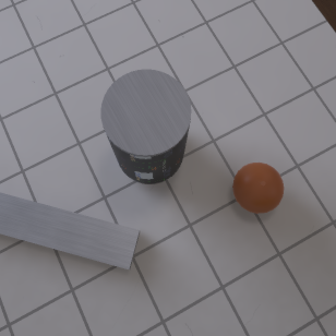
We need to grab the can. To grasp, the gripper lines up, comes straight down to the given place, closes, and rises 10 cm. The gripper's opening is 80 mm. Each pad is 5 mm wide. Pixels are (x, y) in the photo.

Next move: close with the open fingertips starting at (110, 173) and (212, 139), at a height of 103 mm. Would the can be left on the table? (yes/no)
yes
